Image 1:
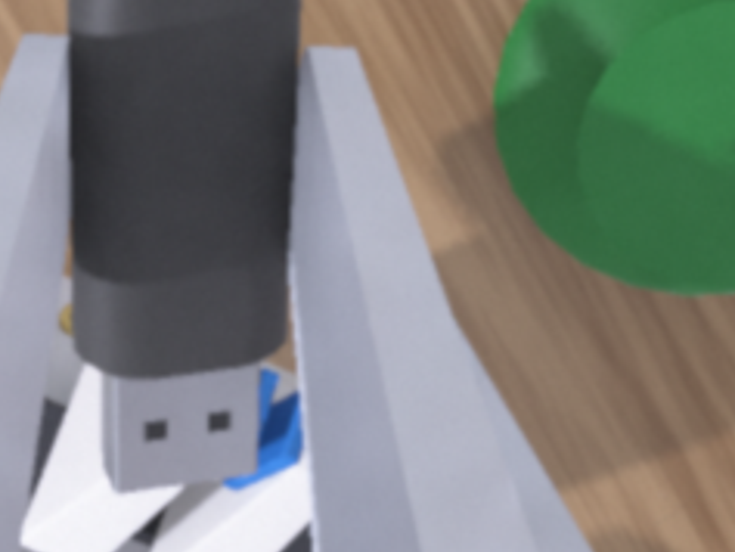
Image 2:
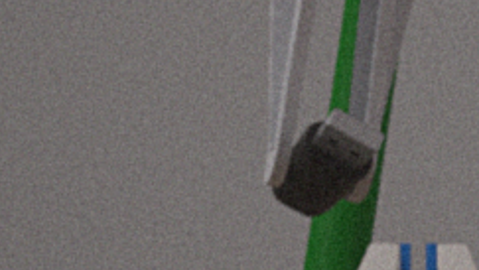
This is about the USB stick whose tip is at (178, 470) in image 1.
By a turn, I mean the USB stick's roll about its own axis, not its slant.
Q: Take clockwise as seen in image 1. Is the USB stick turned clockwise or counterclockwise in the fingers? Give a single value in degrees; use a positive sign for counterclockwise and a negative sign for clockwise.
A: 17.5
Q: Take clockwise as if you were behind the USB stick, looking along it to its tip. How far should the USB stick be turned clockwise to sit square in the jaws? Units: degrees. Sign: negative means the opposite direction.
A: 17.5
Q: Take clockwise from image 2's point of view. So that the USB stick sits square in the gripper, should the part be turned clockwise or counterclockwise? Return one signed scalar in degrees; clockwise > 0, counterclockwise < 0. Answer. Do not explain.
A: -17.5
